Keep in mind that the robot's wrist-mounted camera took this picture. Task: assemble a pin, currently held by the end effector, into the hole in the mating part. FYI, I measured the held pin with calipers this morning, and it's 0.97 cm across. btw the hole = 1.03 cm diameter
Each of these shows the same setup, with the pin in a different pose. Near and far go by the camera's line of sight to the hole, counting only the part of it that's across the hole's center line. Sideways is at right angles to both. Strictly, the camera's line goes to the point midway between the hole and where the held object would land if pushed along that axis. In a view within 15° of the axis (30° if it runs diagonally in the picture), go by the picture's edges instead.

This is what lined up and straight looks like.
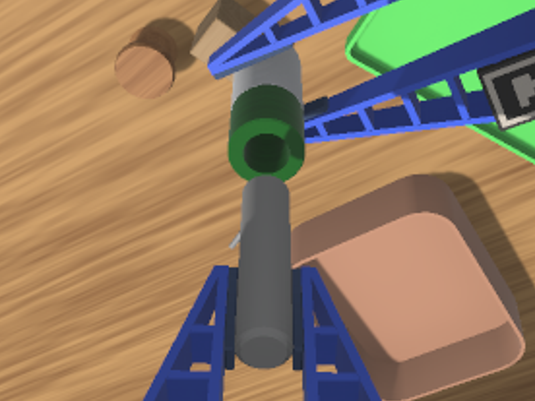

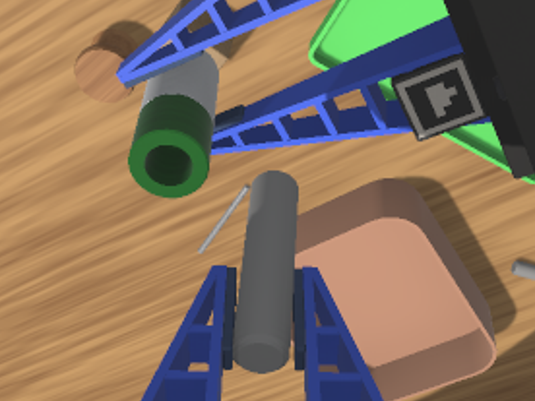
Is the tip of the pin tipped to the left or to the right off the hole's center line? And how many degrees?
right, 3°
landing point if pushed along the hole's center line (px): (275, 165)
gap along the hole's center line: 8.1 mm

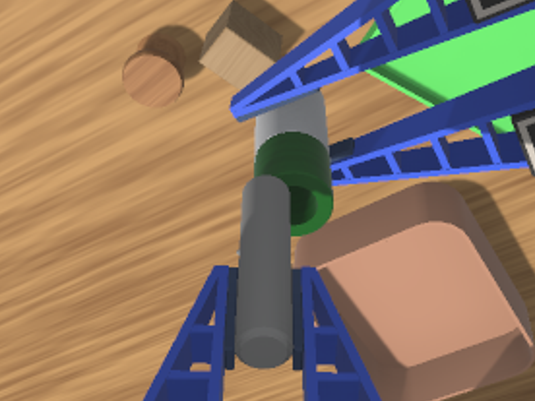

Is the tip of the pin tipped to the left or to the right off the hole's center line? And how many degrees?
0°
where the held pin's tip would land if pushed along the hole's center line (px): (266, 186)
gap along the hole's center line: 2.1 mm

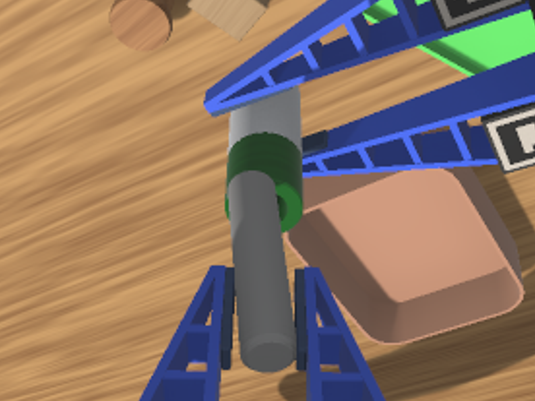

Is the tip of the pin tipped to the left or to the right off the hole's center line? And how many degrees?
left, 5°
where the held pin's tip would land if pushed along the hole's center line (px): (251, 174)
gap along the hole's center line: 4.0 mm

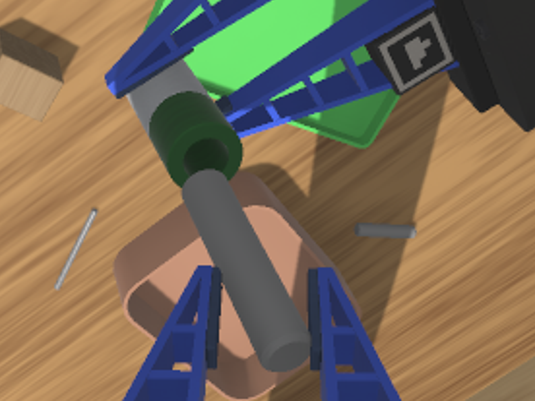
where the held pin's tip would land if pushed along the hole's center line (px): (185, 155)
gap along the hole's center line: 12.8 mm

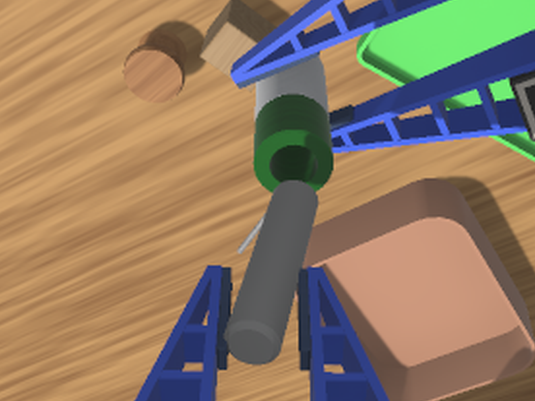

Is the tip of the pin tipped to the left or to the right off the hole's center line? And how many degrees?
right, 10°
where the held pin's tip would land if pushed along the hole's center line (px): (295, 173)
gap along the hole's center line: 9.1 mm

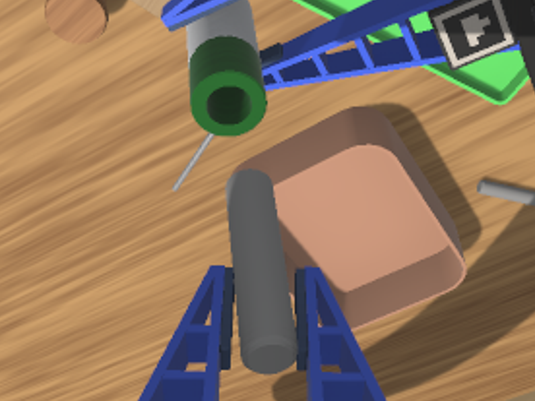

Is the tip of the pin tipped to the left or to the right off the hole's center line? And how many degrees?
0°
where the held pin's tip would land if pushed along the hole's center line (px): (240, 115)
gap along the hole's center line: 25.5 mm

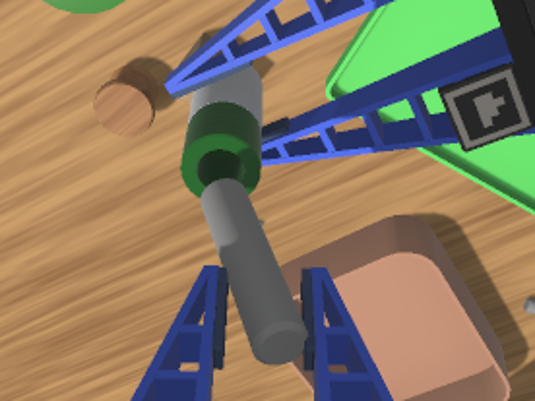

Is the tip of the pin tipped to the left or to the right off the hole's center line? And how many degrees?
left, 15°
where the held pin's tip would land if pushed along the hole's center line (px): (224, 175)
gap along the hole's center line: 8.5 mm
